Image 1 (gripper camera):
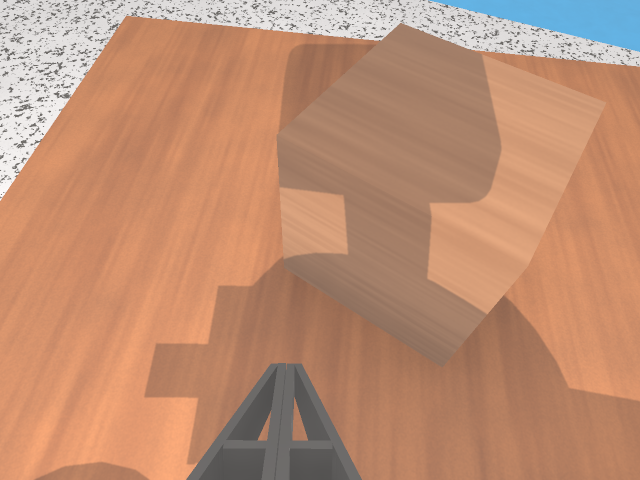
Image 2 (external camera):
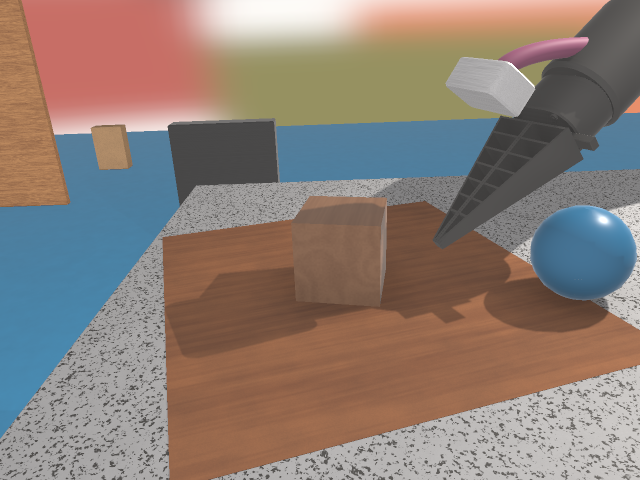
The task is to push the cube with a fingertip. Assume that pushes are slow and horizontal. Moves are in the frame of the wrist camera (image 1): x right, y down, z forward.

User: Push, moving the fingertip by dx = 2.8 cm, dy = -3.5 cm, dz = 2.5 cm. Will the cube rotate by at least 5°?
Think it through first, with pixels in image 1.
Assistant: The push goes from (286, 378) to (391, 229).
In image 1, it goes mostly up.
The center of mass is at (421, 197). Projected to the push's height, it's at (426, 184).
The push's line passes through the center of mass.
Pushing up, through the center of mass, slides it with almost no turn.
Answer: No.

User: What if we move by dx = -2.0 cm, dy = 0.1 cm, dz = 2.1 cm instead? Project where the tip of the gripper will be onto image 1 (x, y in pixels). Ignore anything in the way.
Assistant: (220, 360)

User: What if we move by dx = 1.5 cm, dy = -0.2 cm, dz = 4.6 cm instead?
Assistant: (341, 329)

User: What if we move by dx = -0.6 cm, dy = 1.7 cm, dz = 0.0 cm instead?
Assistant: (258, 452)

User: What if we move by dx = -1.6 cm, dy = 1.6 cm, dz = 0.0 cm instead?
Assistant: (216, 449)

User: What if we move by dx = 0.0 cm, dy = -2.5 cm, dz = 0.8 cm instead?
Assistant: (288, 265)
